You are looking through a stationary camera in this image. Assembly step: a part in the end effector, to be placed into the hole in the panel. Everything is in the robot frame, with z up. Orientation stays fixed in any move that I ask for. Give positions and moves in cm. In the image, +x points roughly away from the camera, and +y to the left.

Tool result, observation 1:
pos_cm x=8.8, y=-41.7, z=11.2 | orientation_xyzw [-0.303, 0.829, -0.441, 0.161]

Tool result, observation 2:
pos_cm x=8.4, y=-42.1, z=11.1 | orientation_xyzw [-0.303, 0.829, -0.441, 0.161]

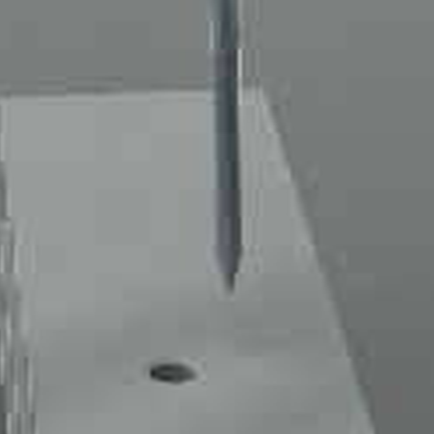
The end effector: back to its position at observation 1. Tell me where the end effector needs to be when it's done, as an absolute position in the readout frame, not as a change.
x=8.8, y=-41.7, z=11.2

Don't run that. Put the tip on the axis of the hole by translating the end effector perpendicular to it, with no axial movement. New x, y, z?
x=8.1, y=-41.6, z=11.1
